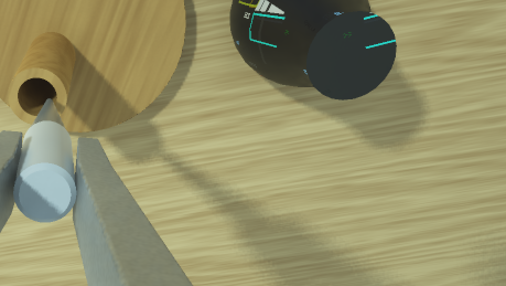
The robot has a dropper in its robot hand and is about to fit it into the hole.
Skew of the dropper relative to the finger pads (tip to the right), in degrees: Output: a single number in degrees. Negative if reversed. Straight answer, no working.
-2
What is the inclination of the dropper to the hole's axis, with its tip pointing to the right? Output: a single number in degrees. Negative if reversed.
-2
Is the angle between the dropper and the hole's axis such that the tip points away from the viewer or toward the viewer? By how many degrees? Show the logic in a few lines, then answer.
If it were straight, the dropper would be seen about 18° from end-on
It's seen about 10° from end-on
Its tail end leans 18 - 10 = 8° toward the viewer, so its tip points away from the viewer
Answer: away, 8°
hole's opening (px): (37, 97)
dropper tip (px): (49, 101)
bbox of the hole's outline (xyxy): [17, 77, 57, 116]
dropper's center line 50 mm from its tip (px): (47, 140)
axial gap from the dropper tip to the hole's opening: 2.5 mm
